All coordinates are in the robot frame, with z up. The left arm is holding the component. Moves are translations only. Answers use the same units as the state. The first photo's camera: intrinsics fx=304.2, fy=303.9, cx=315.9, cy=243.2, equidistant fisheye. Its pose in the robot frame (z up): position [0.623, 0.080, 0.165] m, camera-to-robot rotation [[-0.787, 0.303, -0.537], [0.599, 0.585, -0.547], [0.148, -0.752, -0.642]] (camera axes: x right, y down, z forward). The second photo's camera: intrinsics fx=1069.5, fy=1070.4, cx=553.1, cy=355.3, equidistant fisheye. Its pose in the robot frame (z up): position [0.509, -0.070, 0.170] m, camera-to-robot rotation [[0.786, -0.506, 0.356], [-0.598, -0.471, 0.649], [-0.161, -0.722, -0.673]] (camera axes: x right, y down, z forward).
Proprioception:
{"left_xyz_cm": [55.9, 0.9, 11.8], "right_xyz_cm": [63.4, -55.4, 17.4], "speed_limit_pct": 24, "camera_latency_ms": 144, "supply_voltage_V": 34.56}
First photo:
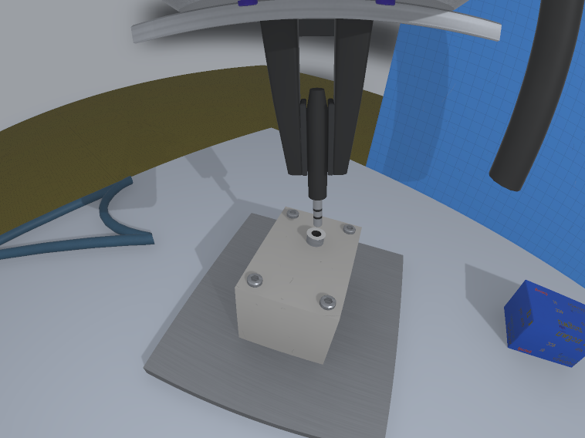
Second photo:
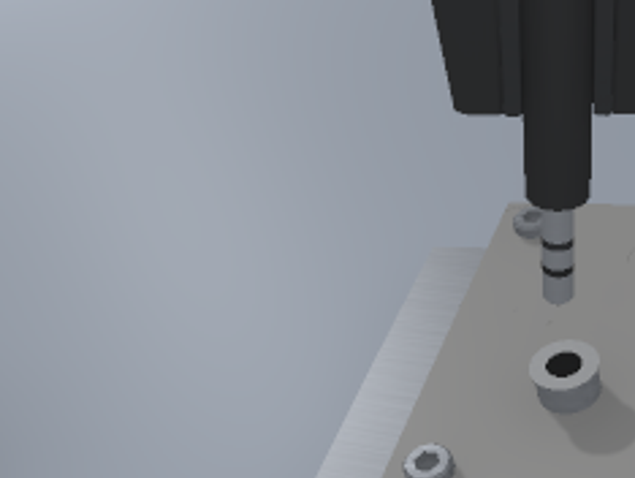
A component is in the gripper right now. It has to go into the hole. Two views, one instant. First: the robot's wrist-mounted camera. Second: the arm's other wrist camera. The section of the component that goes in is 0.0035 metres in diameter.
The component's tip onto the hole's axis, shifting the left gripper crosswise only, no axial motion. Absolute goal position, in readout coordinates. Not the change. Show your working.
Now at [55.9, 0.9, 11.8]
Move by [-0.2, -0.2, 0.0]
x: 55.9 - 0.2 = 55.7
y: 0.9 - 0.2 = 0.7
z: 11.8 + 0.0 = 11.8
So: [55.7, 0.7, 11.8]

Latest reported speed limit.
24%

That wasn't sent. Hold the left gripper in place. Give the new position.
[55.9, 0.9, 11.8]
